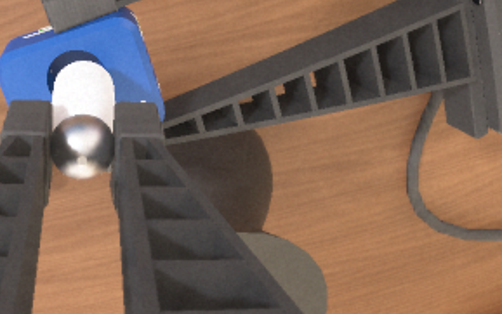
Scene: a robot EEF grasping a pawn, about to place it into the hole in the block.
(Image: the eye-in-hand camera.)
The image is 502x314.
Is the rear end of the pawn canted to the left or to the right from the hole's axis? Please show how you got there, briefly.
Leading end at (83, 88)
30 mm back along its center line: (82, 137)
If it were straight, that would be at (78, 137)
The difference has a component of 4.0 px to the right
At about 4.97 px/mm, that's 4.0 / 4.97 = 0.8 mm
Its rear end leans asin(0.8 / 30) = 2° that way, so its leading end points to the left
=> Right
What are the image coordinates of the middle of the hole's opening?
(76, 79)
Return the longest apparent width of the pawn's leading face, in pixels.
55
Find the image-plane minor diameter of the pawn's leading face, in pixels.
52
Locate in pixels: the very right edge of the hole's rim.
(107, 82)
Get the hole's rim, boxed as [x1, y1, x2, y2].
[46, 50, 107, 107]
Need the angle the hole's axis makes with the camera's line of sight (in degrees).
18
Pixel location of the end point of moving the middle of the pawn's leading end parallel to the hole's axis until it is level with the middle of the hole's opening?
(84, 79)
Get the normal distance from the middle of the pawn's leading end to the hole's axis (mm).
2.0
